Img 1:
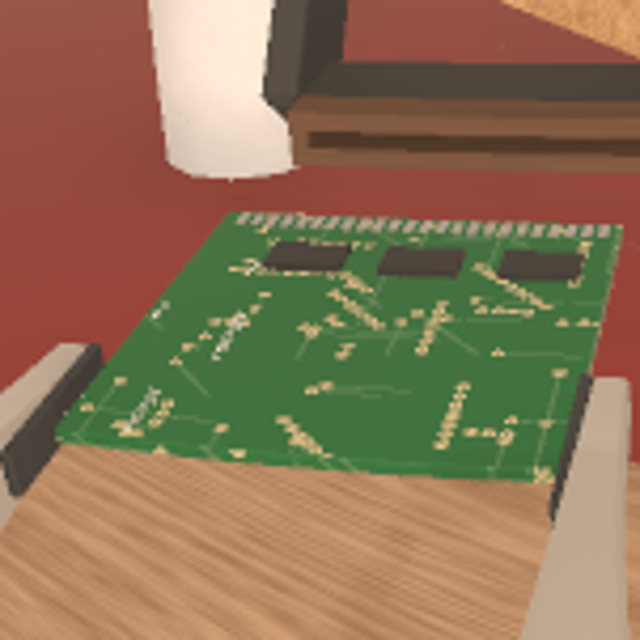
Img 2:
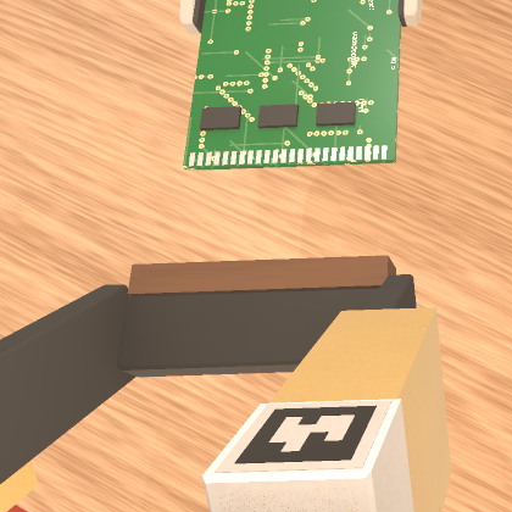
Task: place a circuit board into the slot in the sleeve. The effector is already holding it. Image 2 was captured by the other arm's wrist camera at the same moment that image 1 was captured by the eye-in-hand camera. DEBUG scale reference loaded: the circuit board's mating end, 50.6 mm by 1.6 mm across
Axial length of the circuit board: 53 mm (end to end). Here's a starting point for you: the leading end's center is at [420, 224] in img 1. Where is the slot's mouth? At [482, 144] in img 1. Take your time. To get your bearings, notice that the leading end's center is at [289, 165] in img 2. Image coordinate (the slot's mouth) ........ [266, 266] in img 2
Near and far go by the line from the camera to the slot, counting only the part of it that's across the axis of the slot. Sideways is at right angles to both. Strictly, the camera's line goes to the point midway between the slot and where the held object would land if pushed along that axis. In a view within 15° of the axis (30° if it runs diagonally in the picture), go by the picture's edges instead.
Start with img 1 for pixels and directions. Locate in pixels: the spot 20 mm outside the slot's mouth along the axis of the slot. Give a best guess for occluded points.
[452, 203]
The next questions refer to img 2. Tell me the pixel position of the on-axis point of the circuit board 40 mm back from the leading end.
[301, 26]
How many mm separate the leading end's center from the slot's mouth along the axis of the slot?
25.8 mm
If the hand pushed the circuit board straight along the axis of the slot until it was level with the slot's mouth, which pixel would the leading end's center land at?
[280, 266]
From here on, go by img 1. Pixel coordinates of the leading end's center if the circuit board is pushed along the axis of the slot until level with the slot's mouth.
[462, 147]
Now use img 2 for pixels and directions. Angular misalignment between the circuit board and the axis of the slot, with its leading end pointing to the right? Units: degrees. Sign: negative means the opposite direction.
0
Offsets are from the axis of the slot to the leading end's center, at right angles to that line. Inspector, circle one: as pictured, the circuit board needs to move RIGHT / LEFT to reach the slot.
Left
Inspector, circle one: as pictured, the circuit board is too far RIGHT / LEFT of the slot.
Right
